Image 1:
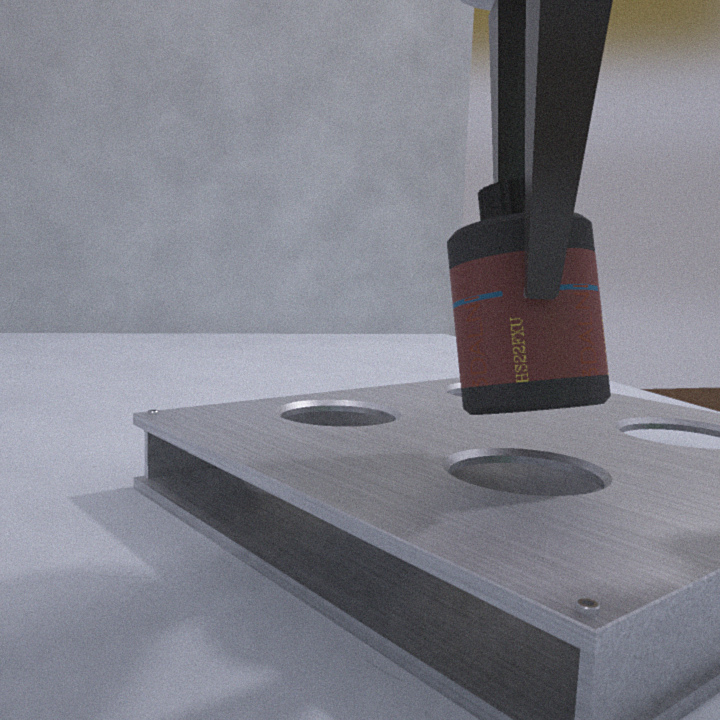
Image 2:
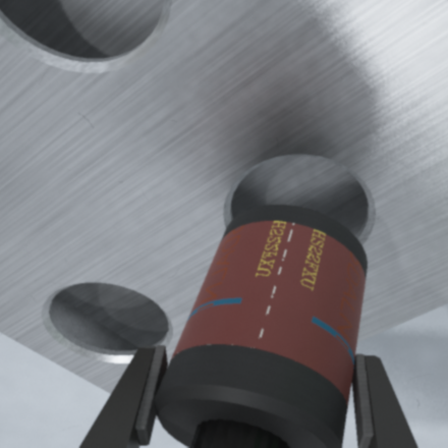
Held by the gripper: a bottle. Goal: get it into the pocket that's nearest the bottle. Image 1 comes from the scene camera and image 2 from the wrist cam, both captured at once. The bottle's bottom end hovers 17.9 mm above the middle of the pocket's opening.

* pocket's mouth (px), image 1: (525, 469)
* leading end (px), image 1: (536, 409)
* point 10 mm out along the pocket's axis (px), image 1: (527, 436)
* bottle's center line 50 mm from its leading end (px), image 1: (518, 241)
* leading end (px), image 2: (295, 251)
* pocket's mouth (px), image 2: (299, 218)
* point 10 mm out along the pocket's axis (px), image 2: (299, 239)
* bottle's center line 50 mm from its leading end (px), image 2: (248, 423)
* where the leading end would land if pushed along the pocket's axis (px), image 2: (295, 212)
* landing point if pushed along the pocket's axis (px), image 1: (531, 468)
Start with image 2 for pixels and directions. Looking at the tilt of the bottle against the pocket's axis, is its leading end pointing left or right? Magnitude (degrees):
right, 12°
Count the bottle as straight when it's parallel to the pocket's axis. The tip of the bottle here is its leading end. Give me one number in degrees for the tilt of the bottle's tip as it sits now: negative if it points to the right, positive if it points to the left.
-12°
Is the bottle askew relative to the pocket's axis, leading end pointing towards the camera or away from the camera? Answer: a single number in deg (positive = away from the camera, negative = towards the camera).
-7
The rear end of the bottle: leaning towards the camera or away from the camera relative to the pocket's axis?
away
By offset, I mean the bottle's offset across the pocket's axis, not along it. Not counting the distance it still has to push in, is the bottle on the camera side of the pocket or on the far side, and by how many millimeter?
On the camera side, 2.3 mm.
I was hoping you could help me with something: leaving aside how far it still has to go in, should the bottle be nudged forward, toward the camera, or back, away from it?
back
